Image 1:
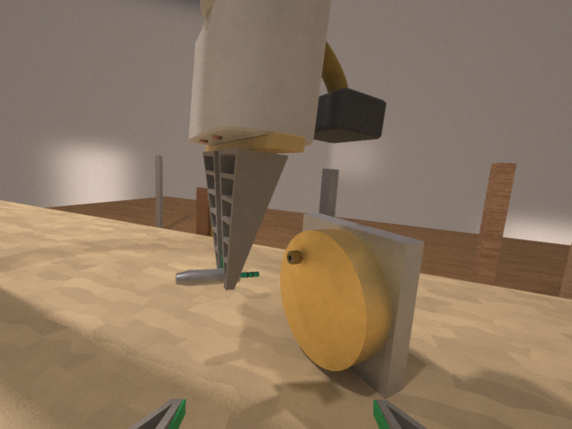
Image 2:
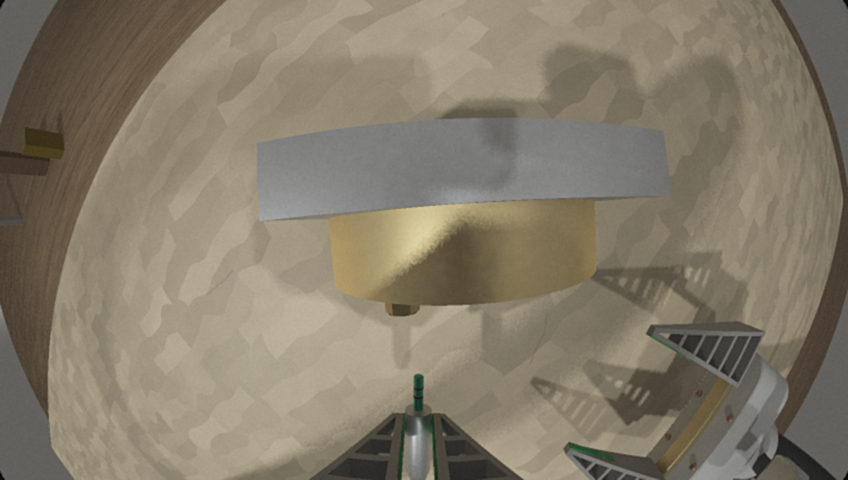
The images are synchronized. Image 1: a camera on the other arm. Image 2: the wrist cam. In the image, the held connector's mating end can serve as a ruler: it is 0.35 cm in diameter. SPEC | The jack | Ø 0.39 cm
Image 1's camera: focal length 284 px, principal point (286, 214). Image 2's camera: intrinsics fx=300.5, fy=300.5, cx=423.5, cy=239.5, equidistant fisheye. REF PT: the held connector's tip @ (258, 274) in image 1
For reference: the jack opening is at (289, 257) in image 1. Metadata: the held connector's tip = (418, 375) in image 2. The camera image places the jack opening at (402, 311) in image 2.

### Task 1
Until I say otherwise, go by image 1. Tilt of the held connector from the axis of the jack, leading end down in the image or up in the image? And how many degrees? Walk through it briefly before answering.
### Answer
Leading end at (258, 274)
50 mm back along its center line: (177, 278)
If it were straight, that would be at (178, 287)
The difference has a component of 8.4 px up in the image
At about 1.81 px/mm, that's 8.4 / 1.81 = 4.6 mm
Its tail end leans asin(4.6 / 50) = 5° that way, so its leading end points down in the image
=> 5 degrees down
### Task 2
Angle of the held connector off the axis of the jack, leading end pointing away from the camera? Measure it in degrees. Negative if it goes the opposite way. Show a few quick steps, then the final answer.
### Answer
If it were straight, the held connector would be seen about 65° from end-on
It's seen about 68° from end-on
Its tail end leans 68 - 65 = 3° farther from the camera, so its leading end points closer to the camera
=> -3
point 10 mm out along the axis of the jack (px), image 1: (277, 259)
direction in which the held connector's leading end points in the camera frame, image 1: [0.88, 0.04, 0.46]
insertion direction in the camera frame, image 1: [0.85, -0.03, 0.53]
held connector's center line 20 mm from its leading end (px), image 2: (418, 423)
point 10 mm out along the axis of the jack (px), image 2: (406, 343)
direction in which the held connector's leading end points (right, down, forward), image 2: [0.01, -1.00, -0.01]
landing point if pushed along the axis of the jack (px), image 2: (412, 304)
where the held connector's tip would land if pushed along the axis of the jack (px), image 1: (291, 268)
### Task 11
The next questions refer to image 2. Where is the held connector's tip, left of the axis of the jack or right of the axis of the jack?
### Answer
right
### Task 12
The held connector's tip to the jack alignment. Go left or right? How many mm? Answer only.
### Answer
2.9 mm left
